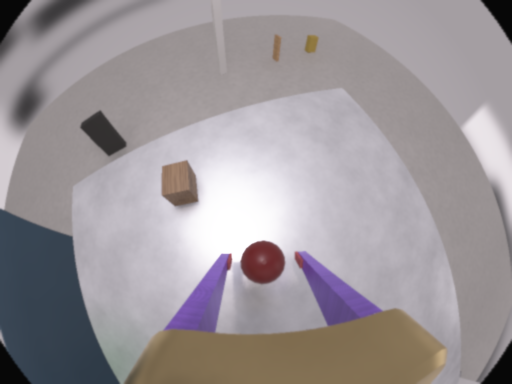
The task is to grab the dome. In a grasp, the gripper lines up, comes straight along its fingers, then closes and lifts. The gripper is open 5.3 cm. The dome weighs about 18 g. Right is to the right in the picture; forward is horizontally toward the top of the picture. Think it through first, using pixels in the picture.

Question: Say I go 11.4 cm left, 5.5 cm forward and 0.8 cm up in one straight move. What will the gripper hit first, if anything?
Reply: Path of the gripper's tip: (263, 256) to (147, 191)
Height above the table: 4.2 cm to 5.0 cm
Nothing is in the way.
Answer: Nothing
